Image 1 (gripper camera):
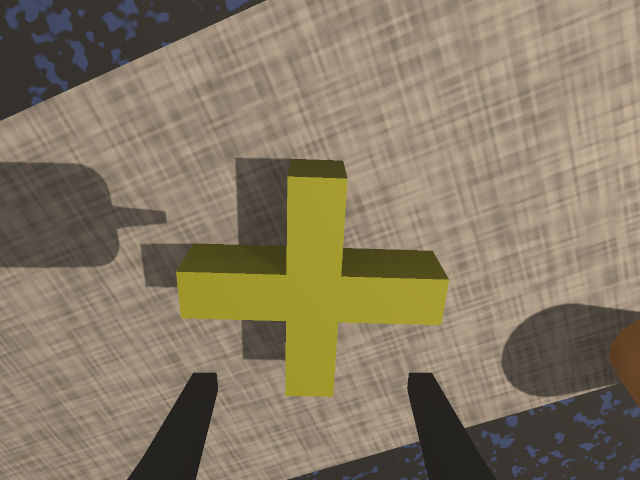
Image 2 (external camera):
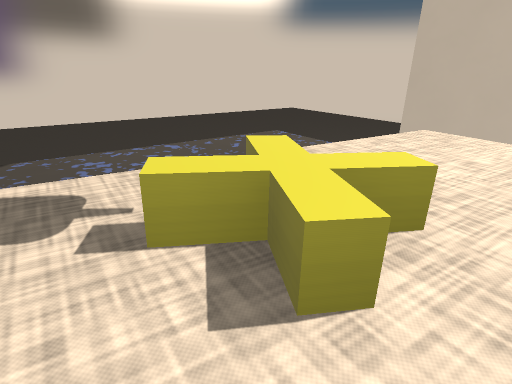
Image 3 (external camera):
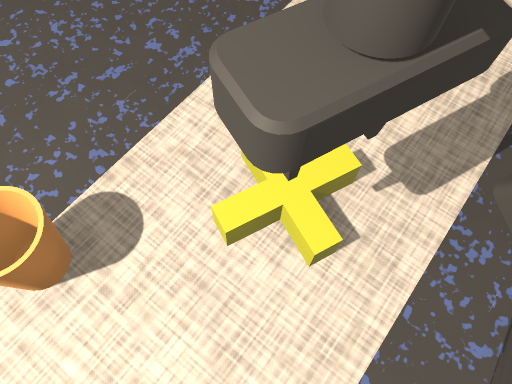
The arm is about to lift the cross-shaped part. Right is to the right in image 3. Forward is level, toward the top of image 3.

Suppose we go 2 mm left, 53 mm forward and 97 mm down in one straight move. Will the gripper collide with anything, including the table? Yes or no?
Yes
